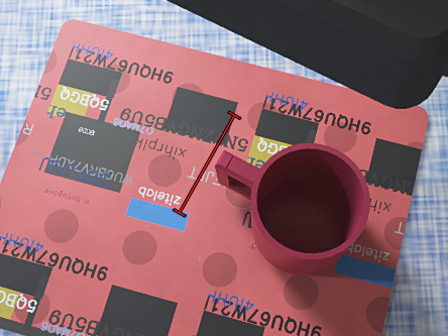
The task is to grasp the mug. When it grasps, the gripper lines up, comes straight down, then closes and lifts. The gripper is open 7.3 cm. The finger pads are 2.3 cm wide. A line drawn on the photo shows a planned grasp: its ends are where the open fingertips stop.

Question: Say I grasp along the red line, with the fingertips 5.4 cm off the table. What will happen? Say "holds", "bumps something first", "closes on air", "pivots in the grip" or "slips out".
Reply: holds
